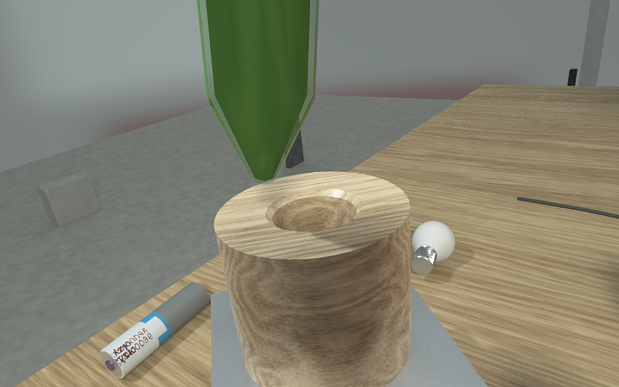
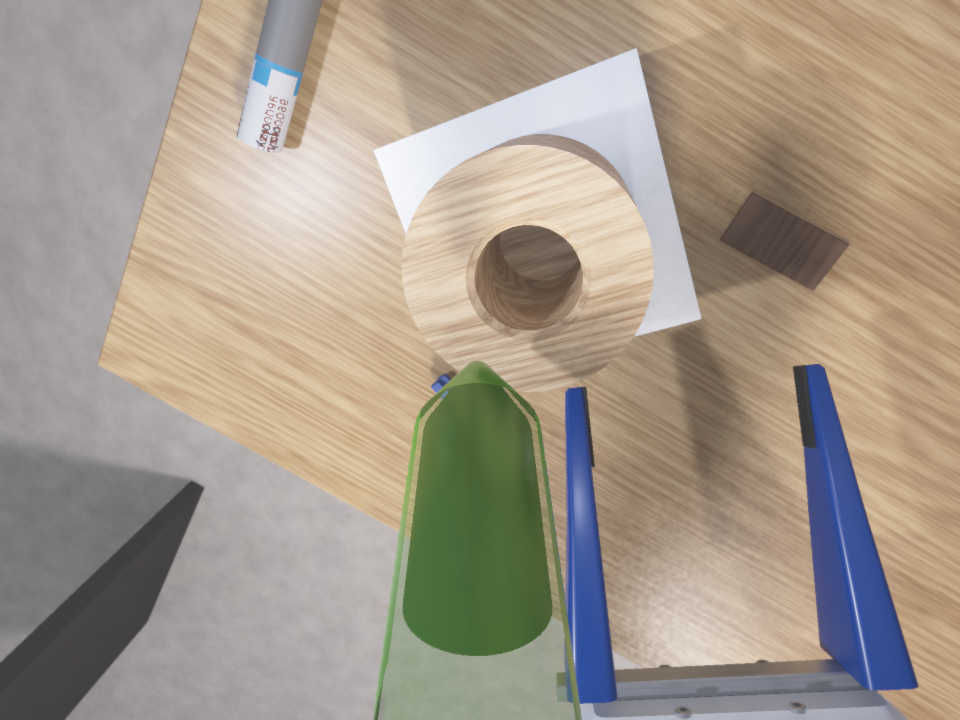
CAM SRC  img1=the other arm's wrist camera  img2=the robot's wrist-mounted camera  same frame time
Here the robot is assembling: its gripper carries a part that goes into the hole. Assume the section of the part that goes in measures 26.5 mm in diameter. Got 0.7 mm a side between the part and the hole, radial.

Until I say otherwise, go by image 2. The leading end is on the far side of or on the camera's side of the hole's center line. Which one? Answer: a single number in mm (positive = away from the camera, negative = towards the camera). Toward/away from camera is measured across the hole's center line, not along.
20
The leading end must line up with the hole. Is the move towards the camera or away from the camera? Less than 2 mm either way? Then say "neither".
Towards
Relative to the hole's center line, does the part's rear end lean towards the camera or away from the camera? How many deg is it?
6° away
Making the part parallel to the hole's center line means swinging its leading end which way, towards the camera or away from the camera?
Away
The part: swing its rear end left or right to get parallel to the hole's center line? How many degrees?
12° left
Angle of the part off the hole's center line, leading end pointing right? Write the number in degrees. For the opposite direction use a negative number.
-12
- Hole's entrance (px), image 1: (313, 208)
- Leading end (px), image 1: (264, 177)
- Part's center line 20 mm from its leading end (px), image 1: (261, 110)
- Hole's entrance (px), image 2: (527, 281)
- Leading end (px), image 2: (477, 372)
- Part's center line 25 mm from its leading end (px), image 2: (477, 439)
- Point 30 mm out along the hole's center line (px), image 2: (514, 319)
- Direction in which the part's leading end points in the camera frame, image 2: [0.00, -0.53, 0.85]
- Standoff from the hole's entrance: 19 mm
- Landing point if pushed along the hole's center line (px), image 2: (488, 344)
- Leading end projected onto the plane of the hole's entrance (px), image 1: (273, 235)
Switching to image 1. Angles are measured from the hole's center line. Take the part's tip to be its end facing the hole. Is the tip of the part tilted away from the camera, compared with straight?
Yes
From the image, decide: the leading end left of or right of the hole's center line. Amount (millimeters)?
14 mm left
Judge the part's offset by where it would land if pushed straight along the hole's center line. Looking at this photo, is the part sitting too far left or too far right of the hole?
It's sitting too far left.
